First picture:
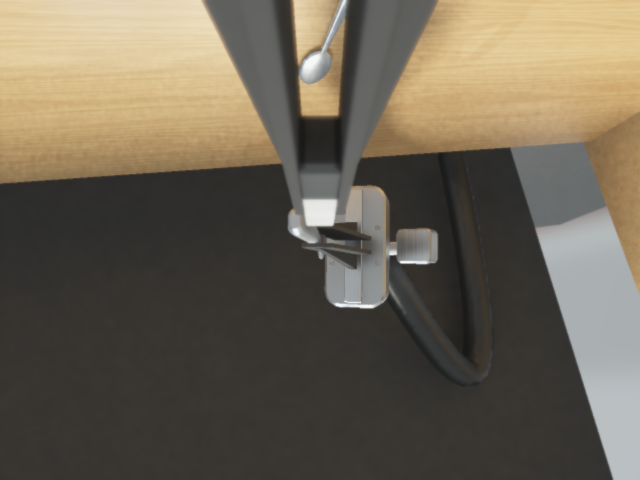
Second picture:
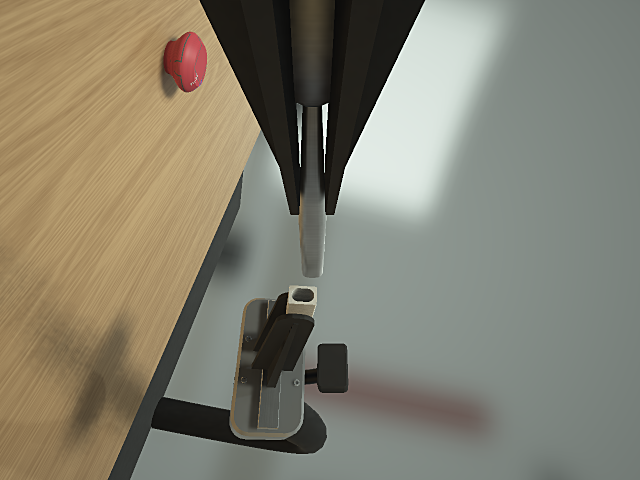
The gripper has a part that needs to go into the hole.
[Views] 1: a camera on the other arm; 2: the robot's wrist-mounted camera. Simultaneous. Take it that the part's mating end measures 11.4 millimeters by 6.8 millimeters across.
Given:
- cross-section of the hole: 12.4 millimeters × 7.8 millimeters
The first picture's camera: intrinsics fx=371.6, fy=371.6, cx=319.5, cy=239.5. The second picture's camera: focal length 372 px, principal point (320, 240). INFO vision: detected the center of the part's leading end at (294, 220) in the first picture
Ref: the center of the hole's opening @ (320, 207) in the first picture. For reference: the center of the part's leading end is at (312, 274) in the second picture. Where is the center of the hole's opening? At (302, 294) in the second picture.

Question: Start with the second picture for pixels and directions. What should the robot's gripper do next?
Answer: Tilt the part's tail end 5° to the right and 6° further from the camera, pivoting on its leading end. Shift the part 2.5 mm to the left and 10.9 mm nearer to the camera. Then guide it straight in.
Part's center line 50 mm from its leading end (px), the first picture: (308, 231)
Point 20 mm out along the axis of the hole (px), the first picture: (320, 218)
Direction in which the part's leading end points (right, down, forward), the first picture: [-0.08, -0.07, -0.99]
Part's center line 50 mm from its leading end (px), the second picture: (312, 229)
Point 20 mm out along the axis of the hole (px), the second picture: (306, 278)
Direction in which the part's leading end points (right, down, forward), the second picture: [-0.02, 0.46, 0.89]
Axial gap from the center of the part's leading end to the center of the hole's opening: 5.0 mm
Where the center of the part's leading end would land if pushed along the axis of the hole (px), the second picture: (311, 278)
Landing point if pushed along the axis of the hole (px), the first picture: (294, 217)
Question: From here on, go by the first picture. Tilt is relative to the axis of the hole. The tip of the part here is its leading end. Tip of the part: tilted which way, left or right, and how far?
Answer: 5° to the left
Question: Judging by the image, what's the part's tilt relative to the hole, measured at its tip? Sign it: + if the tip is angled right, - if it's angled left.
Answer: -5°
